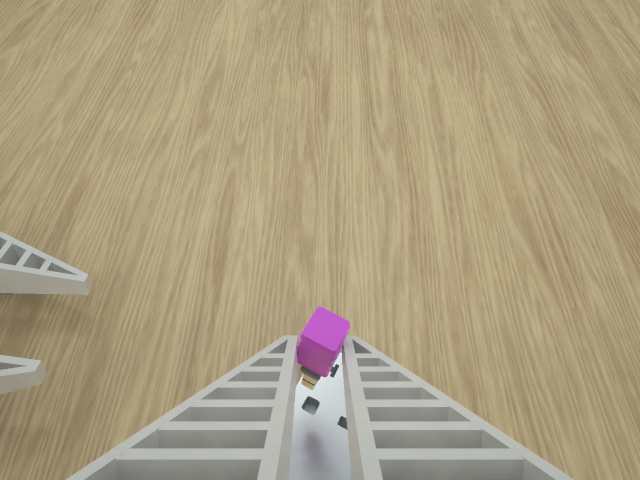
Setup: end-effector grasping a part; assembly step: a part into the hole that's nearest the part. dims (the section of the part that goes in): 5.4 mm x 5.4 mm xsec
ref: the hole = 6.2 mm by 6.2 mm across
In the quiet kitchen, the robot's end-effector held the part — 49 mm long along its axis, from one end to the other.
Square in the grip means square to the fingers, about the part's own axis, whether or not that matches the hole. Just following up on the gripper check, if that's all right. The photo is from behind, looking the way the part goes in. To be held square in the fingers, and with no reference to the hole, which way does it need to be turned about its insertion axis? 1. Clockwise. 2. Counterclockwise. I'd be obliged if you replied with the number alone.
2
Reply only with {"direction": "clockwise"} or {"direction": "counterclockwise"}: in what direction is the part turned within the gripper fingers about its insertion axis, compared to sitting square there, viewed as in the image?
{"direction": "clockwise"}
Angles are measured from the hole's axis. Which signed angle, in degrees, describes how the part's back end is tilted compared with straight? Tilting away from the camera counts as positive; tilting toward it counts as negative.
-2°
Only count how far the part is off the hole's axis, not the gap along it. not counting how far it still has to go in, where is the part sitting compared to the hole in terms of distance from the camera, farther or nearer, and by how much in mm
farther, 0.9 mm
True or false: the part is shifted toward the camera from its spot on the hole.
False
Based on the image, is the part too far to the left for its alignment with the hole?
Yes
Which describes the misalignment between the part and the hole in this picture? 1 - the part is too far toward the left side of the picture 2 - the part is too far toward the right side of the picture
1
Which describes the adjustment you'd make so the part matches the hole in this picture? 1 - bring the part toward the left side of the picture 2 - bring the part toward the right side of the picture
2
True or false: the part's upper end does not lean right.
false
